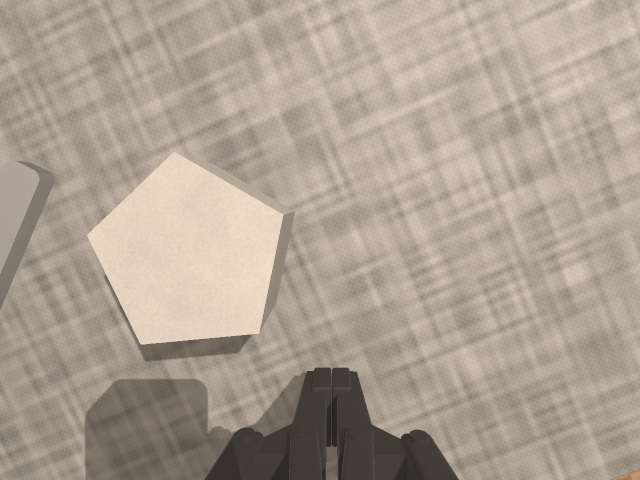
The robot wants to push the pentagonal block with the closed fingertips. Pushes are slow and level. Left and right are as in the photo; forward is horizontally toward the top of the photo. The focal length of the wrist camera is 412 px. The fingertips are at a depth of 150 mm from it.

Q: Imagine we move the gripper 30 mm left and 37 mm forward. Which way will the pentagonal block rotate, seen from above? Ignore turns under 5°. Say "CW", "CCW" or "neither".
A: neither

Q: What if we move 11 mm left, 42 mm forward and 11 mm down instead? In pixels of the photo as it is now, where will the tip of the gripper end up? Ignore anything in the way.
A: [304, 275]

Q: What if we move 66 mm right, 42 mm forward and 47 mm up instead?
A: [609, 319]

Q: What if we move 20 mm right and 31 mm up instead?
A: [401, 445]

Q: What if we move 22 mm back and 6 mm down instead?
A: [331, 441]

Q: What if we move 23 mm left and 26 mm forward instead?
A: [267, 324]
